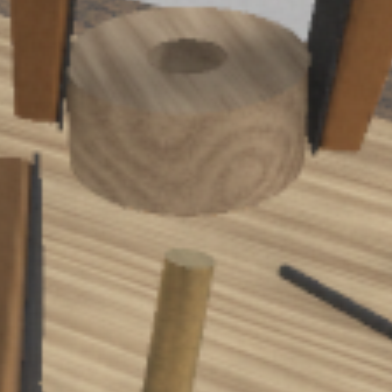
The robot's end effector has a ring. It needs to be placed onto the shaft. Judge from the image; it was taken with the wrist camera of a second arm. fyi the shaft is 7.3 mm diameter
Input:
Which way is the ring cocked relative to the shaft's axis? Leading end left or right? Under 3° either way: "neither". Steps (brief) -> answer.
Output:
Leading end at (186, 155)
10 mm back along its center line: (186, 89)
If it were straight, that would be at (198, 84)
The difference has a component of 10.8 px left
At about 7.6 px/mm, that's 10.8 / 7.6 = 1.4 mm
Its top leans asin(1.4 / 10) = 8° that way, so its leading end points right
Answer: Right
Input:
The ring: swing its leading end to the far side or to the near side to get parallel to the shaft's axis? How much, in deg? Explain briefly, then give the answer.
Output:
If it were straight, the ring would be seen about 73° from end-on
It's seen about 60° from end-on
Its top leans 73 - 60 = 13° to the near side, so its leading end points to the far side
Answer: 13° to the near side
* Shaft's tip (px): (189, 258)
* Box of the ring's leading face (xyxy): [70, 101, 304, 217]
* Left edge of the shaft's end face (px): (164, 253)
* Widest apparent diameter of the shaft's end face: 52 px
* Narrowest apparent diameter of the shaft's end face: 18 px
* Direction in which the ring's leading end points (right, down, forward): [0.04, 0.84, 0.54]
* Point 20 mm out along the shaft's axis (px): (213, 121)
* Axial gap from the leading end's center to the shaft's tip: 15.2 mm
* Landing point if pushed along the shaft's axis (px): (169, 259)
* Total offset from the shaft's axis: 3.3 mm
